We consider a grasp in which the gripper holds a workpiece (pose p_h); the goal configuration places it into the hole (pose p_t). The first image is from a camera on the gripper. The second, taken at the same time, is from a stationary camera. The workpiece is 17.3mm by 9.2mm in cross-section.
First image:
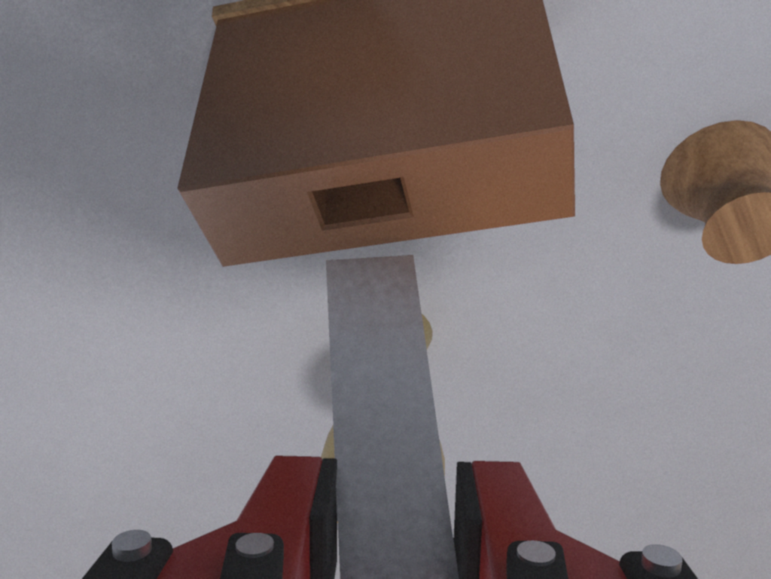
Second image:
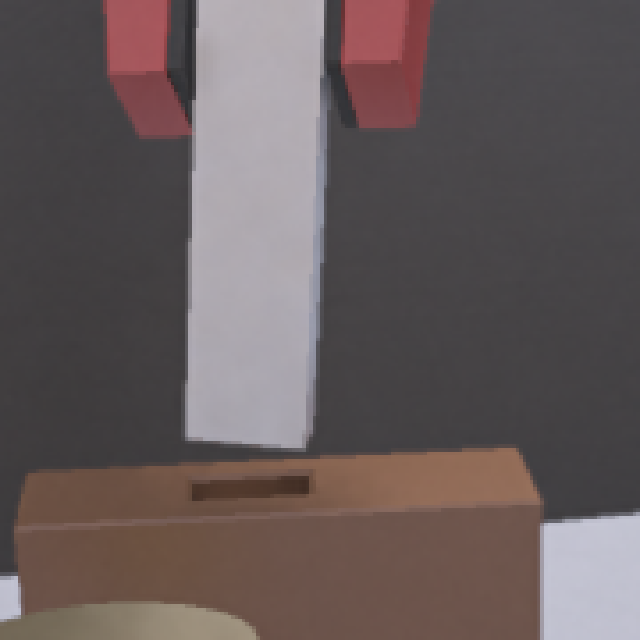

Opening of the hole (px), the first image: (361,204)
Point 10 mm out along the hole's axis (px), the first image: (360,241)
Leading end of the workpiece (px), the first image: (370,271)
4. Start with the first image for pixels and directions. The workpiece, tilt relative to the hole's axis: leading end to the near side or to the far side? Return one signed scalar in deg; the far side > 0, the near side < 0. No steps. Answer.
0
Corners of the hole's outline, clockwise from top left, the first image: (311,194), (400,180), (409,215), (324,227)
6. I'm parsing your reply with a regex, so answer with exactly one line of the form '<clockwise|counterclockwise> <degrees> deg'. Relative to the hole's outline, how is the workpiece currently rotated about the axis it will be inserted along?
clockwise 12 deg
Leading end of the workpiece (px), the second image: (250,434)
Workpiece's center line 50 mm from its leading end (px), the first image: (391,509)
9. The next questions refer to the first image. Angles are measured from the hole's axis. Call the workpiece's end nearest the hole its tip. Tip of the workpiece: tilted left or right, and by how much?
Left by 4°
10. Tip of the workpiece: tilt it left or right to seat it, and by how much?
Right by 4°
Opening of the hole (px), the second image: (251,484)
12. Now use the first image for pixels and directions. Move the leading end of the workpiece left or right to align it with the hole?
Left
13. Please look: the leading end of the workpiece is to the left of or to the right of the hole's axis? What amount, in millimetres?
Right, 2.0 mm
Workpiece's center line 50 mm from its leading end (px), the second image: (262,95)
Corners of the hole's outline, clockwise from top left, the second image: (191,476), (308,470), (312,492), (192,499)
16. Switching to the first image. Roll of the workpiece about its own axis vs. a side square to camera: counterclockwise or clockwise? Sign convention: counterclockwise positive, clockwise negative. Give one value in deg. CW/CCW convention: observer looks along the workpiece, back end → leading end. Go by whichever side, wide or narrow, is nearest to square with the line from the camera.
-2
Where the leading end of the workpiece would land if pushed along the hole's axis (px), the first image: (370,232)
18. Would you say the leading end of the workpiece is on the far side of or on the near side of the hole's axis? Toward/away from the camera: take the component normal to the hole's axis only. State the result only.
Far side
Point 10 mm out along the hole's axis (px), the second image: (248,422)
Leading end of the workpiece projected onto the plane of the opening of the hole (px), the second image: (253,503)
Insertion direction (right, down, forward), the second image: [0.03, 0.95, 0.32]
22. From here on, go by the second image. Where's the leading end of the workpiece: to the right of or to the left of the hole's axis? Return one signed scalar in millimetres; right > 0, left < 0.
+0.2
